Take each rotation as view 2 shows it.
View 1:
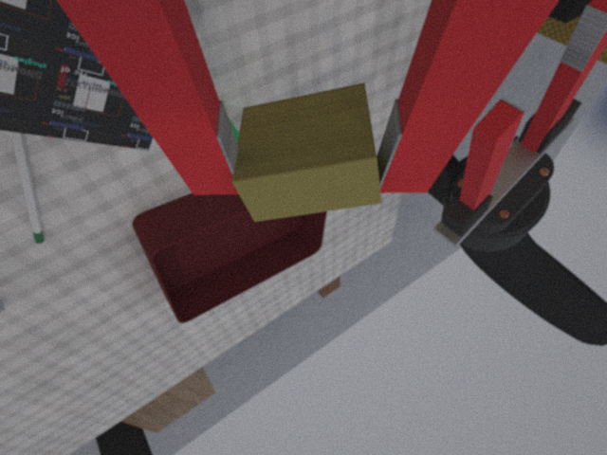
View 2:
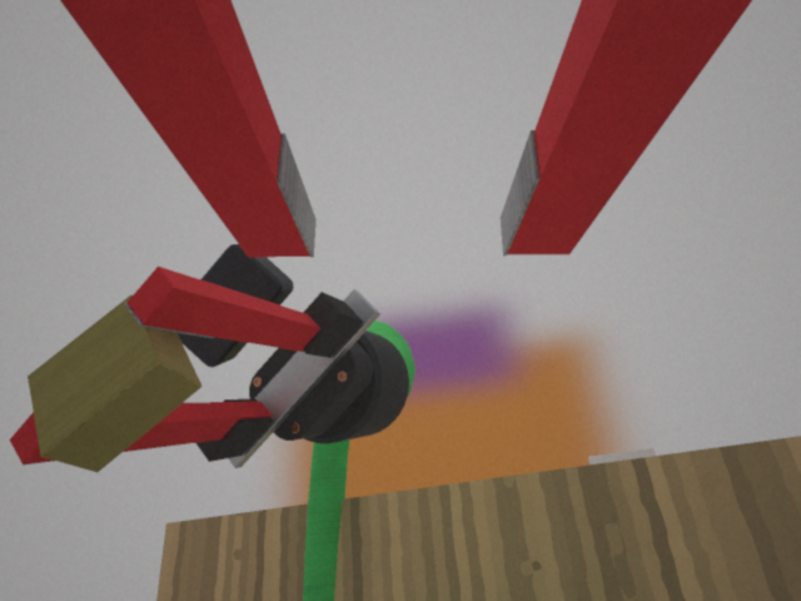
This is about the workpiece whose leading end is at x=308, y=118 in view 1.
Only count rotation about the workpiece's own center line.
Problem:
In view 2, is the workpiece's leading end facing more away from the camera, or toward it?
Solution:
toward
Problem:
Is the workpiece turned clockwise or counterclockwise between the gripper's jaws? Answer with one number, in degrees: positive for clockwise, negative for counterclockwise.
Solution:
12
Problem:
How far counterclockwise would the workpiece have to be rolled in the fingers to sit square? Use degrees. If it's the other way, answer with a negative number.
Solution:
12
